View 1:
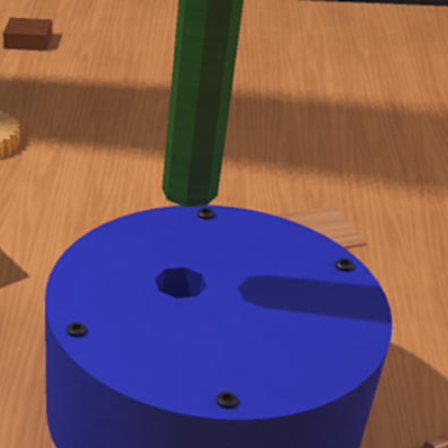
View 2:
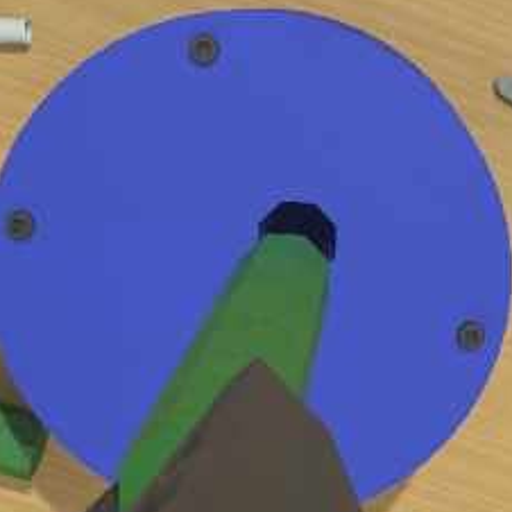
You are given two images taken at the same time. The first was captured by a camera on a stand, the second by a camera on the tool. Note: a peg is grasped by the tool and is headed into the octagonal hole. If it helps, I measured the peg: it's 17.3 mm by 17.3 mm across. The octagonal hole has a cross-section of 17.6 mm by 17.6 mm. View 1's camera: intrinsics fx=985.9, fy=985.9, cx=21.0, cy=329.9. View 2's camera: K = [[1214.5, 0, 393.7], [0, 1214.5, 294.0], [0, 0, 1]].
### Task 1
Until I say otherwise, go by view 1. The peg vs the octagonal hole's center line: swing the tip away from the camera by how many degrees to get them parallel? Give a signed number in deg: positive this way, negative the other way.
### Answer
0

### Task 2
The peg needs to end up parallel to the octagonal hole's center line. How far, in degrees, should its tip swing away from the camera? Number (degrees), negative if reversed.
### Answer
0

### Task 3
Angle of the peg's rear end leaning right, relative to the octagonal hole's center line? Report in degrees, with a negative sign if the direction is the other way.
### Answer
0
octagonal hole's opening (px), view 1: [180, 282]
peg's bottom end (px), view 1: [189, 192]
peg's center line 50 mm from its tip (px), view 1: [205, 51]
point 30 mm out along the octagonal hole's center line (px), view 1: [187, 212]
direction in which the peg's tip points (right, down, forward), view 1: [0.02, 0.76, 0.65]
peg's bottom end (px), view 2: [284, 278]
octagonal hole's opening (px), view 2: [296, 240]
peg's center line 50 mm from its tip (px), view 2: [256, 351]
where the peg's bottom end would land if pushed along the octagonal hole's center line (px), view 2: [297, 240]
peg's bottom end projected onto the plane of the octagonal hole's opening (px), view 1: [180, 282]
